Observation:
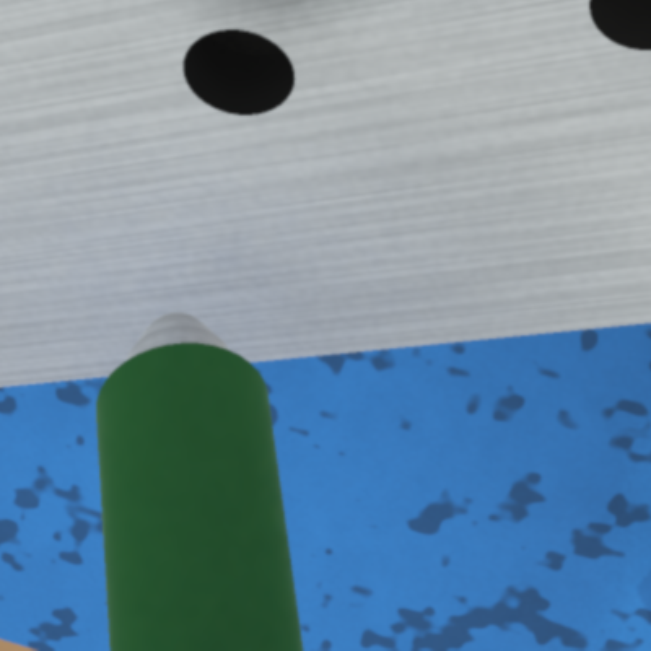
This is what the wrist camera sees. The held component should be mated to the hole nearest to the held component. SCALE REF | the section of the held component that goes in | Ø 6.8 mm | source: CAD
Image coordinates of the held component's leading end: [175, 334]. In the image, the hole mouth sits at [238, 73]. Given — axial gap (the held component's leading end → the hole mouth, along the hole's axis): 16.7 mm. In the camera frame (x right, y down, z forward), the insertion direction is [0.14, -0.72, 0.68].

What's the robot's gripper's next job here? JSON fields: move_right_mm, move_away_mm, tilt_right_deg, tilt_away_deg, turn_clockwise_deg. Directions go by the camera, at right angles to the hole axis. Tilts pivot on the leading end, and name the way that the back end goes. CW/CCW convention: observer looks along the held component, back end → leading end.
{"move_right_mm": 0.3, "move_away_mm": -7.9, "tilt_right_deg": -12, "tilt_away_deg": 12, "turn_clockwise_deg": 0}
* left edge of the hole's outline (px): [183, 61]
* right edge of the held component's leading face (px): [204, 336]
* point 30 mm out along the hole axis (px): [156, 441]
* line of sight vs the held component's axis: 42.7°
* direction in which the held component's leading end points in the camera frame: [-0.10, -0.61, 0.79]
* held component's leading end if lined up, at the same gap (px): [197, 257]
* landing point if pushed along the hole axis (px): [216, 152]
